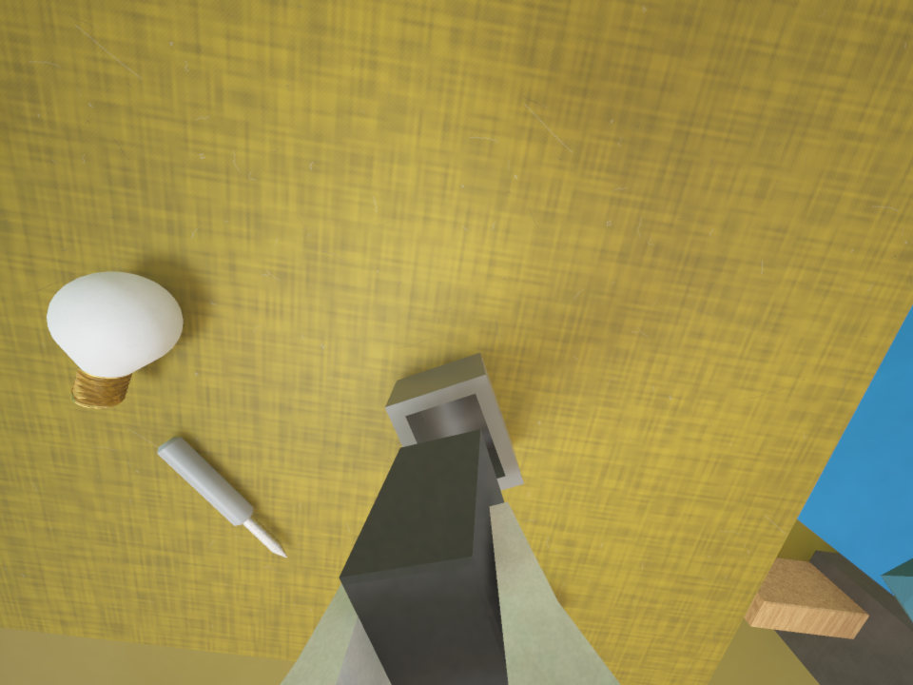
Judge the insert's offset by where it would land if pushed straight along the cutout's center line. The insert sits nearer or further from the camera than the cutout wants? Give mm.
Further, 2 mm.
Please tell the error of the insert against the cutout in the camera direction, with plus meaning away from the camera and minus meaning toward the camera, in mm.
+2 mm
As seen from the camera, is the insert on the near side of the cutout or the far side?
far
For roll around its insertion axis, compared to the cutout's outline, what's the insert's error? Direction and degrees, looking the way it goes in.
Clockwise 1.6°
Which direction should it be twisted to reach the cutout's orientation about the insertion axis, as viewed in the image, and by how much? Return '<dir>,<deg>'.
counterclockwise,1.6
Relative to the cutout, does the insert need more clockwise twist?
No.
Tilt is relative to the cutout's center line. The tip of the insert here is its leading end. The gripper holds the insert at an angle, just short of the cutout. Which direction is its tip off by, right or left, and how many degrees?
Right, 6.1 degrees
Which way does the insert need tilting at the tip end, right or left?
Left
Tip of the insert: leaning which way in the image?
Right
